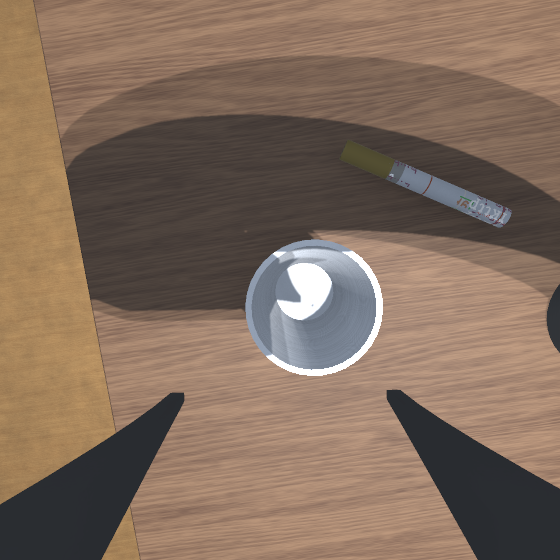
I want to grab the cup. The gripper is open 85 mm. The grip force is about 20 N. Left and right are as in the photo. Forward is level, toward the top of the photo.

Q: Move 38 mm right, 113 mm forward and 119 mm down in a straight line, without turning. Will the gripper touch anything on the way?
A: No.
